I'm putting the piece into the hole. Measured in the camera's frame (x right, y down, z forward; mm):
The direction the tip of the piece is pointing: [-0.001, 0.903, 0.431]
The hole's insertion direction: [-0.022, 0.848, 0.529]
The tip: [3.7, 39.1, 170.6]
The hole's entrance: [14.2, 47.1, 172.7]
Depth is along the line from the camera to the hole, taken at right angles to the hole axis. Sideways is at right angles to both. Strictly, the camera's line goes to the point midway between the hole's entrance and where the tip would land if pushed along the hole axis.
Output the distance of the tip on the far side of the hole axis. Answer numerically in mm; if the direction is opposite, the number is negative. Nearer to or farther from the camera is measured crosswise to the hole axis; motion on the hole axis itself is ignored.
1.4

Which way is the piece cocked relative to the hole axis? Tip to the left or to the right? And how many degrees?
1.8° right

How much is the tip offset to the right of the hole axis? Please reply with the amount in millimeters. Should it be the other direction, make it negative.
-10.9

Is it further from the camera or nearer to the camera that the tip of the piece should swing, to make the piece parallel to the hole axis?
Further
